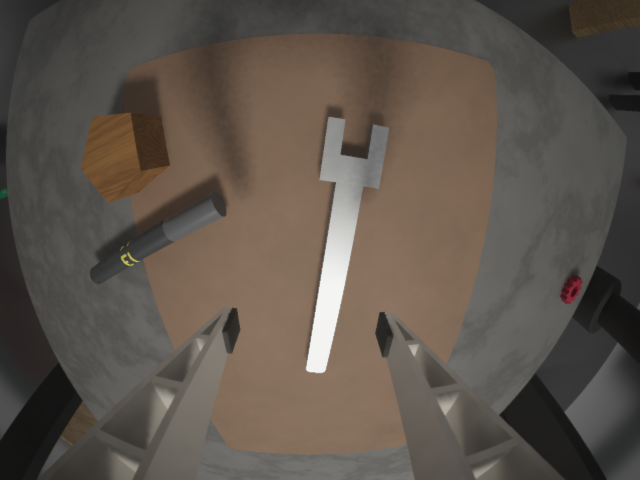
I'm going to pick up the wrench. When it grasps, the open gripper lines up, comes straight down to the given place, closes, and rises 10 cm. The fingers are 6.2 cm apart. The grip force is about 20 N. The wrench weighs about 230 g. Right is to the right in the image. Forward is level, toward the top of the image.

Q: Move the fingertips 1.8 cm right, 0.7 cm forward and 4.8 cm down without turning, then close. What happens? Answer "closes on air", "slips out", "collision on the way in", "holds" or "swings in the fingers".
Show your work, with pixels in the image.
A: Open fingertips: [287, 259] and [389, 262]
Their height above the table: 1.2 cm
Way in: clear.
Between the pads: nothing. They close 0.3 cm short of it.
Answer: closes on air
